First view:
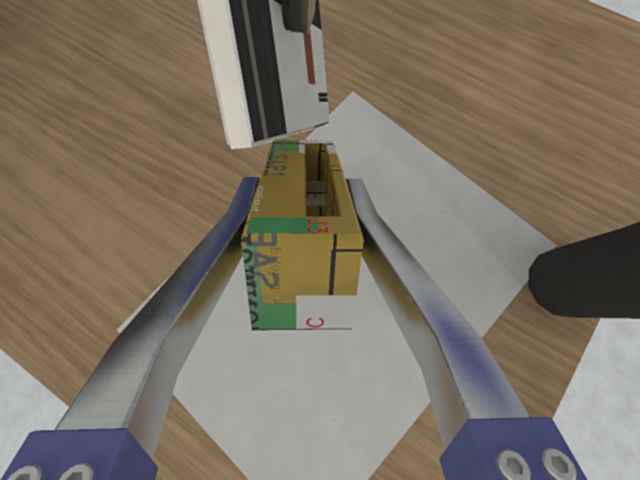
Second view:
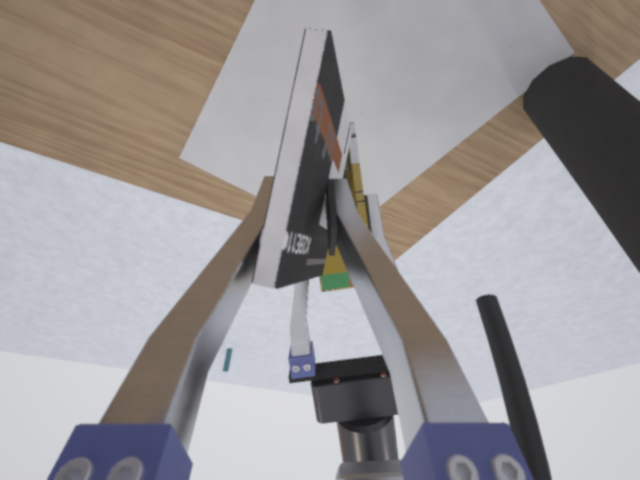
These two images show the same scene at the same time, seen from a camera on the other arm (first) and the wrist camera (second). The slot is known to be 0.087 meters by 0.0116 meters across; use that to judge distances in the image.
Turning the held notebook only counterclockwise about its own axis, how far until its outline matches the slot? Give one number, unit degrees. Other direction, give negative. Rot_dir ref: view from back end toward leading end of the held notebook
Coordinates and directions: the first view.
19
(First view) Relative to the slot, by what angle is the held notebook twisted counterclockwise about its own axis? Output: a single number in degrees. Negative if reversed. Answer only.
-19
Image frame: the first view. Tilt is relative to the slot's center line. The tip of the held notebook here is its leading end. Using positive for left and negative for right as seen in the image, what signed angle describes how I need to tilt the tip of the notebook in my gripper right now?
7°
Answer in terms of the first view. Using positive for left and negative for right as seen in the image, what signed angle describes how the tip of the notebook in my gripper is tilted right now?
-7°
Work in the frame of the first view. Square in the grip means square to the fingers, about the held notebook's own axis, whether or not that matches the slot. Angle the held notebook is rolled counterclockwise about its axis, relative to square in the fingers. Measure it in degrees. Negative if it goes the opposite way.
-10
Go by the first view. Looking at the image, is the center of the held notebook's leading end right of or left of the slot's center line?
left
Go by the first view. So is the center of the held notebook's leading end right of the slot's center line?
no
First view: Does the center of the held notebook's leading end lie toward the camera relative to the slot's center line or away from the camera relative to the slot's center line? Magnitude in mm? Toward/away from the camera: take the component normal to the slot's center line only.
0 mm
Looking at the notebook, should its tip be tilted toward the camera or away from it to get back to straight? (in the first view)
away
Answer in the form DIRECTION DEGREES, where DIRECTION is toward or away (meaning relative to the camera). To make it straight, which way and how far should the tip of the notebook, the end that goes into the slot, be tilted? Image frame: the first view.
away 10
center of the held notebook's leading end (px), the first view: x=292, y=133
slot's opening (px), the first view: x=318, y=169
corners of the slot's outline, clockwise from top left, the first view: x=304, y=141, x=325, y=142, x=341, y=215, x=305, y=215
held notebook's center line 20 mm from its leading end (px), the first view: x=285, y=79
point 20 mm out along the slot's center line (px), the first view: x=319, y=121
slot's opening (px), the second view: x=347, y=201
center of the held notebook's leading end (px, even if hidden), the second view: x=330, y=203
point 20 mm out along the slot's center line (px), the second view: x=349, y=200
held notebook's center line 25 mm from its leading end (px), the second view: x=323, y=195
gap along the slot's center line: 15 mm
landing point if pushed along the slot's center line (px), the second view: x=329, y=204
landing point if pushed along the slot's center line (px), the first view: x=293, y=168
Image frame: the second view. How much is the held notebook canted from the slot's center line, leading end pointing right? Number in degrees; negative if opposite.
9
